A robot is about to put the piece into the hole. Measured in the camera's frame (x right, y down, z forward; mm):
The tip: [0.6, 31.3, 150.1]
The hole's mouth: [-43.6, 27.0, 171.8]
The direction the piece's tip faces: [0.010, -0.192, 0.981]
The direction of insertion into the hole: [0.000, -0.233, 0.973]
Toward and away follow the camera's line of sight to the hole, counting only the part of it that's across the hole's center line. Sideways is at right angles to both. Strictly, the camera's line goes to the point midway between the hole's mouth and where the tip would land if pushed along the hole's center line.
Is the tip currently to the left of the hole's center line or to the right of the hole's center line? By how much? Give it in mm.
Right, 41.7 mm
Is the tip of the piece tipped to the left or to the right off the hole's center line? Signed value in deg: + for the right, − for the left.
+1
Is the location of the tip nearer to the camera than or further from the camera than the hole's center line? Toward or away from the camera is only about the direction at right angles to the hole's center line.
Nearer
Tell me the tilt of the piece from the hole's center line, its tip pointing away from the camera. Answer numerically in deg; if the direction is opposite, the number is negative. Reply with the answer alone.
+2
